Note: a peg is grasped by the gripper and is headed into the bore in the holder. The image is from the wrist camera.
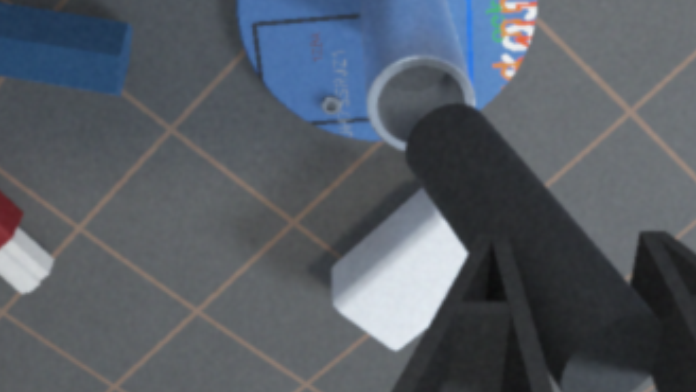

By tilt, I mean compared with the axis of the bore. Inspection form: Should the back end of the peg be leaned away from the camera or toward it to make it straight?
The back end should be leaned 6° toward the camera.
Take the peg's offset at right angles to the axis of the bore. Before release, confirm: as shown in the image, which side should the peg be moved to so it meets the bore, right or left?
Left
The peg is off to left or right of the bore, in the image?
Right
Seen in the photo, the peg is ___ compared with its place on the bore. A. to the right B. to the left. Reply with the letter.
A
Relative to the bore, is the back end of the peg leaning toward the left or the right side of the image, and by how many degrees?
Toward the right side, 16 degrees
